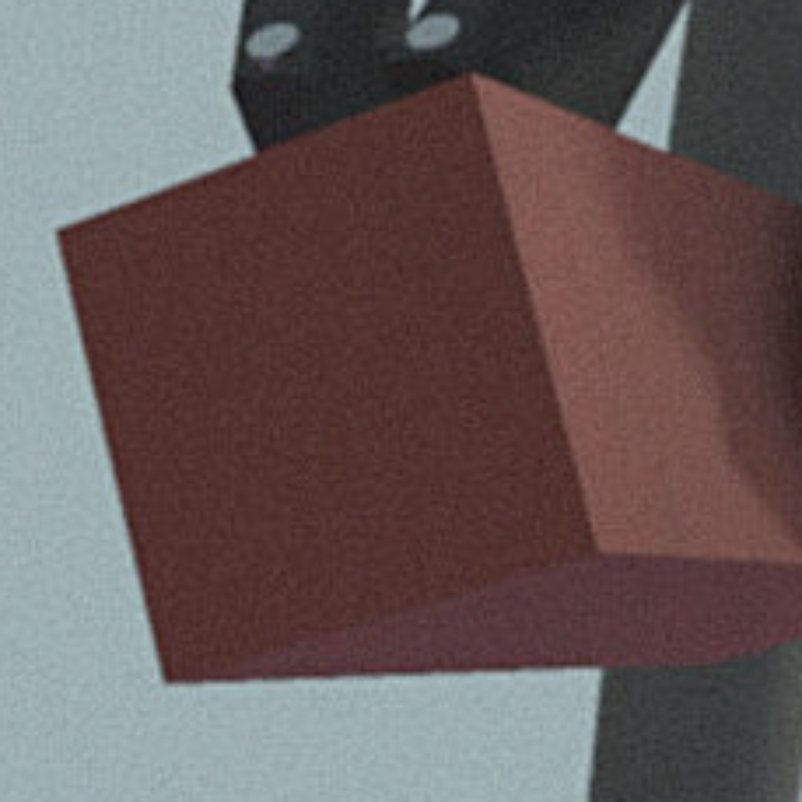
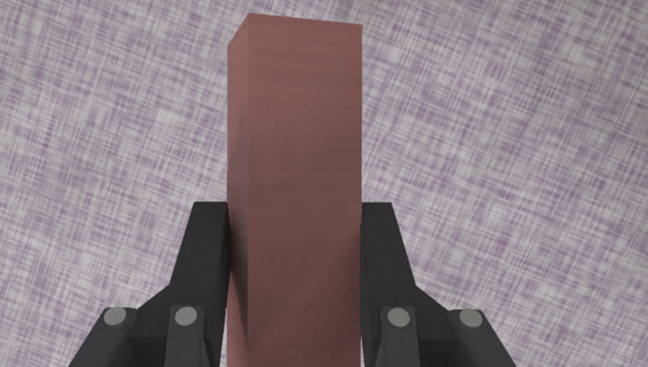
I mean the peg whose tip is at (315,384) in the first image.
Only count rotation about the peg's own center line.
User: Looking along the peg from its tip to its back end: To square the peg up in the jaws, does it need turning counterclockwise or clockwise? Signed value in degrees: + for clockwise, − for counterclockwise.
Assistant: +17
